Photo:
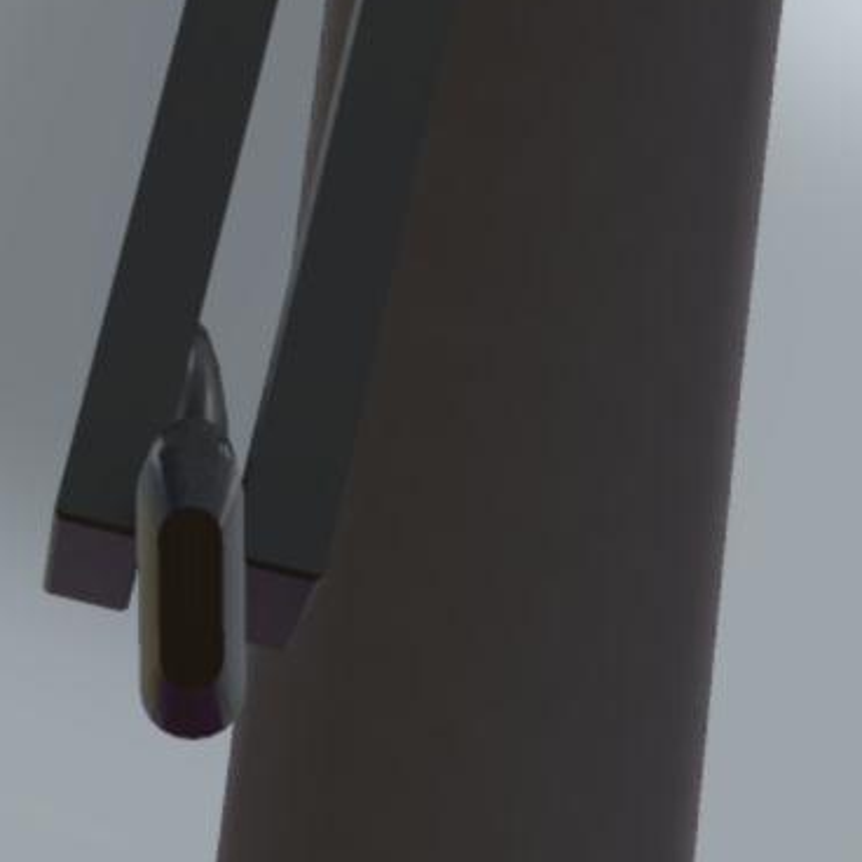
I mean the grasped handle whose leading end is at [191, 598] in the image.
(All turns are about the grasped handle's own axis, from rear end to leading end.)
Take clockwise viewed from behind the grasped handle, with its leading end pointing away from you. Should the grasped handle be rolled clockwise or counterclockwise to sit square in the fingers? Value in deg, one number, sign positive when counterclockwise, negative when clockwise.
15
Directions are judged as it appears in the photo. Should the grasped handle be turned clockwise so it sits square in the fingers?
Yes
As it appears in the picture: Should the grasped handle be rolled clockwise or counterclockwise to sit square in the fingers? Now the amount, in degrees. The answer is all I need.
15° clockwise
